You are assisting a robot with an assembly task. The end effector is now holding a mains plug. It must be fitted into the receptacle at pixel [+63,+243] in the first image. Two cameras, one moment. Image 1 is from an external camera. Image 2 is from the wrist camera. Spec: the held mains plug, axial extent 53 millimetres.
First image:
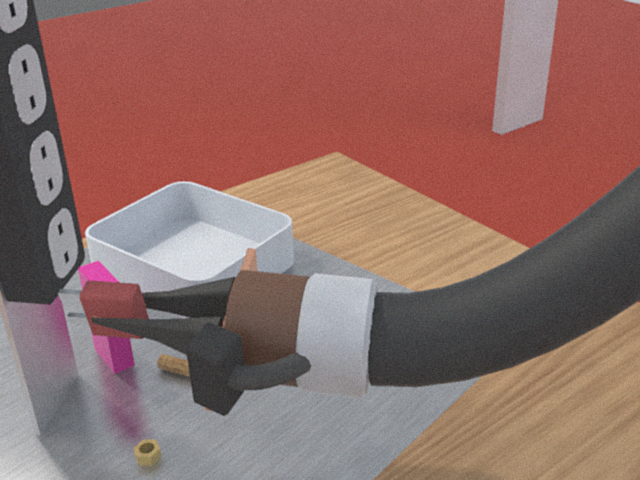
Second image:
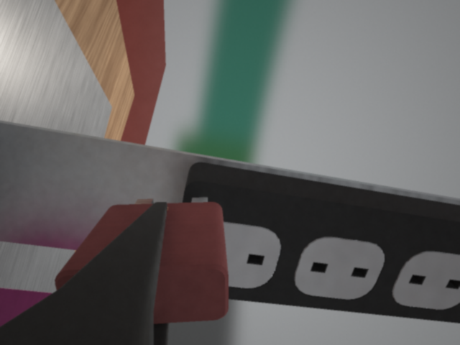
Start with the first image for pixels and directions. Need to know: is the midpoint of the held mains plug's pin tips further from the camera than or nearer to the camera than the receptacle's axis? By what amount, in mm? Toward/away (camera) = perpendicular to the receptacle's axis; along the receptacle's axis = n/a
4.5 mm nearer

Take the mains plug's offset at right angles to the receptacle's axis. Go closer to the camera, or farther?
Farther.

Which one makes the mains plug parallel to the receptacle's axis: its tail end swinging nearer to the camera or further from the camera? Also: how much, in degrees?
0.0°

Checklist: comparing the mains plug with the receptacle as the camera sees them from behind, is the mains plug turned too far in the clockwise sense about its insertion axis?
No

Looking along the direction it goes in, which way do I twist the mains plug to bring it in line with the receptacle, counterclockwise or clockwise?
Twist it 11.1° clockwise.

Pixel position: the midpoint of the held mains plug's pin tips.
[64, 306]

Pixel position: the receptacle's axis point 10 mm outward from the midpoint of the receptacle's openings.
[77, 244]

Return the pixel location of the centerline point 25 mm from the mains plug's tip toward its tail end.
[100, 308]

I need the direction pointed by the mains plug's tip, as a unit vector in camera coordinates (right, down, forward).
[-0.99, -0.06, 0.14]

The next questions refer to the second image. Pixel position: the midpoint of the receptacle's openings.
[233, 256]

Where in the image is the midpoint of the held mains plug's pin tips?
[173, 202]

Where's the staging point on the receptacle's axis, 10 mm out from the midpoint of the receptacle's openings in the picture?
[235, 270]

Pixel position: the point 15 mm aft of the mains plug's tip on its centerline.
[168, 219]

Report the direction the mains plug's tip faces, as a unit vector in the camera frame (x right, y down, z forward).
[-0.07, -0.32, 0.94]

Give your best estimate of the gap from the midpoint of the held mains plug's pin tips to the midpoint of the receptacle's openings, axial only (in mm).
6.6

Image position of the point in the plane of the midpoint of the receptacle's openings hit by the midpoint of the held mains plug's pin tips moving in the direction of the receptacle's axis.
[175, 195]

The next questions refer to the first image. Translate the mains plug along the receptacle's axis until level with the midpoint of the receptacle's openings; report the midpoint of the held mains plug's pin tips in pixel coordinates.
[54, 305]

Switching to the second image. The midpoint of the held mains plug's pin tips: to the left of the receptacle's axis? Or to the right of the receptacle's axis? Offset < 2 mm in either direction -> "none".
Left
